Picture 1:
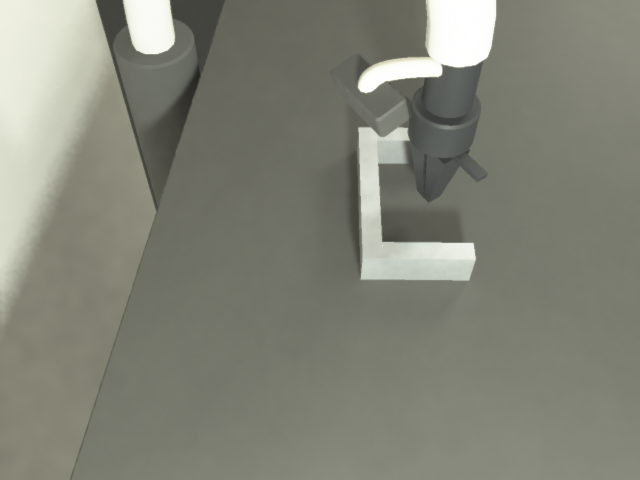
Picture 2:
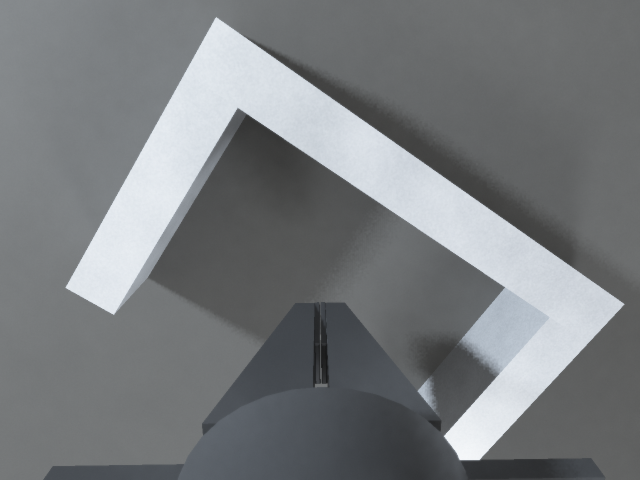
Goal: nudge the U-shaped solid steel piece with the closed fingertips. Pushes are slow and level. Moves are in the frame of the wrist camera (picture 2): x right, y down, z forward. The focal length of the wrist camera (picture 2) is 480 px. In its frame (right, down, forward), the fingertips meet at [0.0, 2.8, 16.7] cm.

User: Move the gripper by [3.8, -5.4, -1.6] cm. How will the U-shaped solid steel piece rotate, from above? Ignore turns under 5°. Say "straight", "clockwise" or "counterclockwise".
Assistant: straight

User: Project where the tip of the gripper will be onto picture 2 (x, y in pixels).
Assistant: [441, 157]

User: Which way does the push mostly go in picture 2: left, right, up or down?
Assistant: up

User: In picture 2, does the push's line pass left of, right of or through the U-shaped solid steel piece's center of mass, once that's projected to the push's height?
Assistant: Through it

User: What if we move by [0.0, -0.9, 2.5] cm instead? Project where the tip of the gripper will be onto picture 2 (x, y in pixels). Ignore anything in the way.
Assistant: [320, 287]

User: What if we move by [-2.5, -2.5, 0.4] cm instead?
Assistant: [249, 248]
